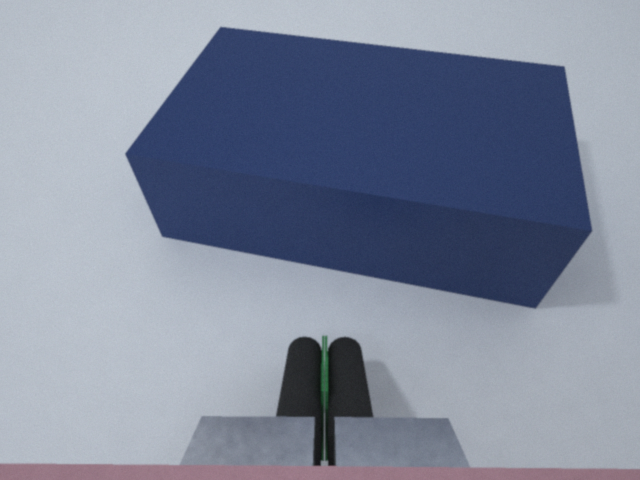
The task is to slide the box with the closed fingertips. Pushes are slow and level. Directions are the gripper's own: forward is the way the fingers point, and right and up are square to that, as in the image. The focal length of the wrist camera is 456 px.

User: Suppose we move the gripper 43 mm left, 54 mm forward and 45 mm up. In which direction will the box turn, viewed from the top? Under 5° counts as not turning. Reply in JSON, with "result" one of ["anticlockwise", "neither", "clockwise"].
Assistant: {"result": "clockwise"}
